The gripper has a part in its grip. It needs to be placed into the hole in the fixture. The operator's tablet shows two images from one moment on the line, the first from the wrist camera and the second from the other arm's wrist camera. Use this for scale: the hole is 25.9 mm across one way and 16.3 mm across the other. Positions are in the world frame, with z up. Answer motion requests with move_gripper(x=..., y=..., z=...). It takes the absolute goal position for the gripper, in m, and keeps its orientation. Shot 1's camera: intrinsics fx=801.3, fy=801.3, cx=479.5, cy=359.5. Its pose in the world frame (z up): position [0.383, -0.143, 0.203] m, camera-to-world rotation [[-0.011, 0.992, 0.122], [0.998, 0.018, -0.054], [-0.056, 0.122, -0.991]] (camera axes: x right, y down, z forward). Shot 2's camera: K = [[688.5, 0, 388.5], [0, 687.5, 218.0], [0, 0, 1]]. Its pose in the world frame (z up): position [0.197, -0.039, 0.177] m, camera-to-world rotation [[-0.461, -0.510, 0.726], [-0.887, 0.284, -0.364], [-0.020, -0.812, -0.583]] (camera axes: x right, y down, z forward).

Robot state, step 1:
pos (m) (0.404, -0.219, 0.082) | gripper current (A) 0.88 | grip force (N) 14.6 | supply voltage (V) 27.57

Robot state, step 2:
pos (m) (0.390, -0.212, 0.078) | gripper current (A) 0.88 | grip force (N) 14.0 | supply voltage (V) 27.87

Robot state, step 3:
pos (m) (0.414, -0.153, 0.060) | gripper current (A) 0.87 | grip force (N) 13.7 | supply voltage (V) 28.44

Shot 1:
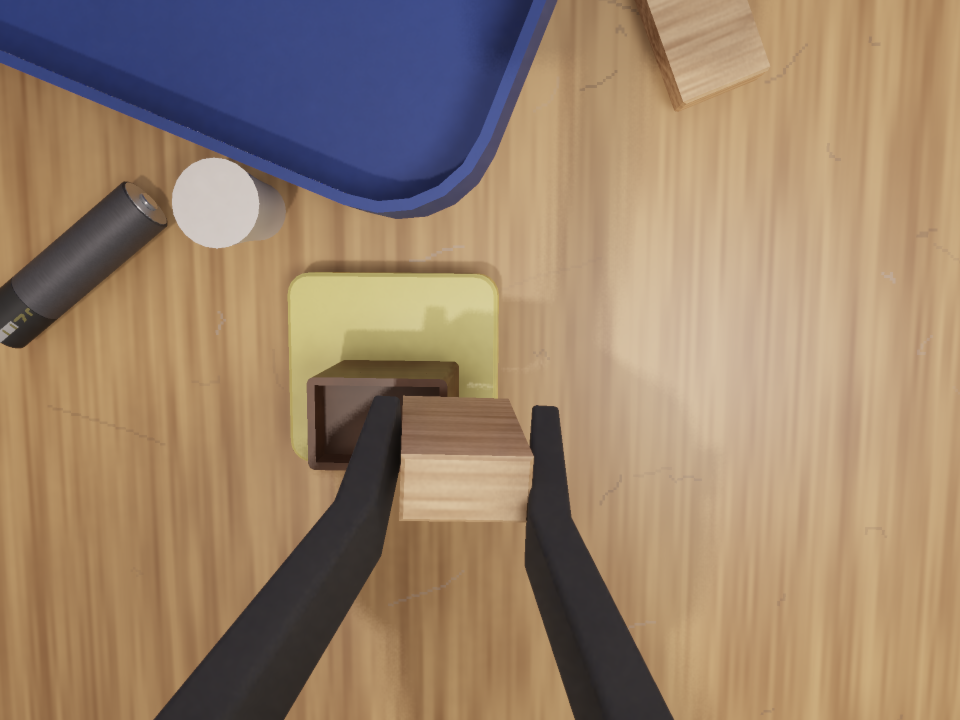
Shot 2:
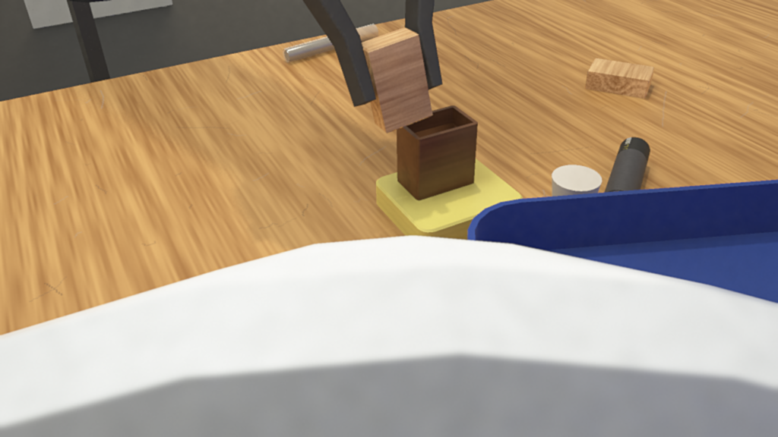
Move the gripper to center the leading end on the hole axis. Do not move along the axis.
move_gripper(x=0.416, y=-0.170, z=0.060)
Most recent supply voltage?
28.44 V
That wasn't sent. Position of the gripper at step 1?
(0.404, -0.219, 0.082)
